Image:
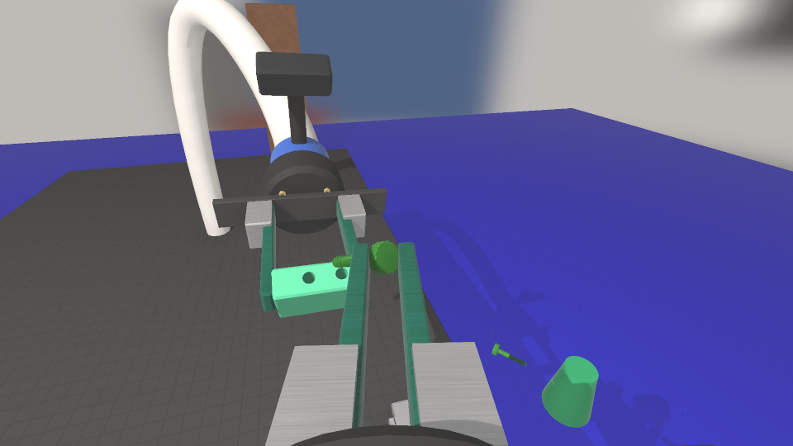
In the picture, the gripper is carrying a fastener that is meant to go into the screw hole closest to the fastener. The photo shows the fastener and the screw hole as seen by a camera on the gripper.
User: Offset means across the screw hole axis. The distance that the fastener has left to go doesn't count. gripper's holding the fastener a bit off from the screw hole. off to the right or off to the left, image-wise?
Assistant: to the left
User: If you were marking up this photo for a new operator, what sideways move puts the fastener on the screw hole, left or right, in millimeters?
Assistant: Right, 3.7 mm
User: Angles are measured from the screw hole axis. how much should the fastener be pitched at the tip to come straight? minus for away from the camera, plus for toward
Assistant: +13°
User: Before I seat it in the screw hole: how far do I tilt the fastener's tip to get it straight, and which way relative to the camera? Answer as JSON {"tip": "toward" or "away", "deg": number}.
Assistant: {"tip": "toward", "deg": 13}
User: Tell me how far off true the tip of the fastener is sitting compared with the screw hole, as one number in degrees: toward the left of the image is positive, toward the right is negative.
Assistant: 32°
